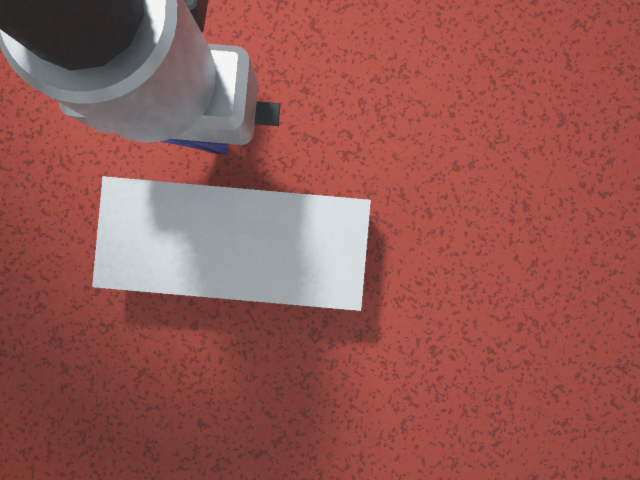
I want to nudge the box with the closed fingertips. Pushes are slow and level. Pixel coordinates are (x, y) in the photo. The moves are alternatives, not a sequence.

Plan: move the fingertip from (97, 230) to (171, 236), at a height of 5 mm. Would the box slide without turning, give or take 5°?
Yes.

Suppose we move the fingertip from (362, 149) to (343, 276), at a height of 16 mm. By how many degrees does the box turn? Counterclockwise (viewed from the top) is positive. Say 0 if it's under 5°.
-28

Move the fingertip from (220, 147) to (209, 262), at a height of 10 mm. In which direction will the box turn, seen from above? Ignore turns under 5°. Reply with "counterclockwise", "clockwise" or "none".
counterclockwise

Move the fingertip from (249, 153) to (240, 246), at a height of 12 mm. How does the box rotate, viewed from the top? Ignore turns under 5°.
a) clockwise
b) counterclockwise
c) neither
c

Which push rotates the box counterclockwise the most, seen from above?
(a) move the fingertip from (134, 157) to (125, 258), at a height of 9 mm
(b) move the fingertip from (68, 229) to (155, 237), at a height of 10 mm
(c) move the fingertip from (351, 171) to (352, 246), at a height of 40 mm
(a)

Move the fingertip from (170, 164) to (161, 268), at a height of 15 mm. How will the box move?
It slides, and turns counterclockwise by about 35° (seen from above).
